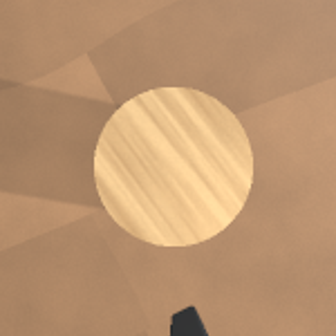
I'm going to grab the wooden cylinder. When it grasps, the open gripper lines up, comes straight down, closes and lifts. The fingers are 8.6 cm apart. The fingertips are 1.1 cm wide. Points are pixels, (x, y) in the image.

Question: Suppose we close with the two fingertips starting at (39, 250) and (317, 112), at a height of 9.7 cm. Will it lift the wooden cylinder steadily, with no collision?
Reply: Yes.
